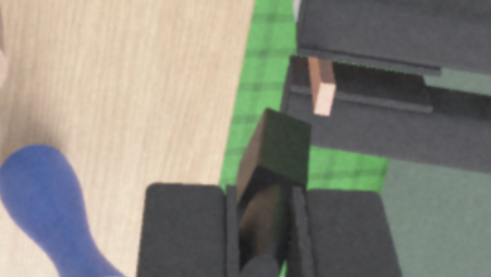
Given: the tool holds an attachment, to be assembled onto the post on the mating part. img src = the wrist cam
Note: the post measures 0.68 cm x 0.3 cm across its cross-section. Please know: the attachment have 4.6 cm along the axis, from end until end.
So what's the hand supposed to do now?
Tilt the attachment's tail end 4.2 degrees to the right, pivoting on its leading end. Turn it 13.1 degrees anticlockwise, as seen from its tail end. Move the attachment 10.3 mm to the right and 2.5 mm further from the camera. Then guide it straight on.
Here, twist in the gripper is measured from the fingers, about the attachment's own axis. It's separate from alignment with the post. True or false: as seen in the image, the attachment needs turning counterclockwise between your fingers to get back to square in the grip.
True
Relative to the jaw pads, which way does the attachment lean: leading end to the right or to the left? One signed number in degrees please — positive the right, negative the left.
6.0
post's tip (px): [324, 99]
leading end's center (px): [275, 144]
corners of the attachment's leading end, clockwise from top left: [265, 105], [313, 124], [284, 182], [238, 164]
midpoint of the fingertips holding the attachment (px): [260, 232]
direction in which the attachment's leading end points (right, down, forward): [0.13, -0.45, 0.88]
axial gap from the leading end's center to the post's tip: 23.4 mm
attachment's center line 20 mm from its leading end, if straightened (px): [277, 197]
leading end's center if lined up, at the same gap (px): [332, 151]
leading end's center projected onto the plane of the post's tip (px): [273, 93]
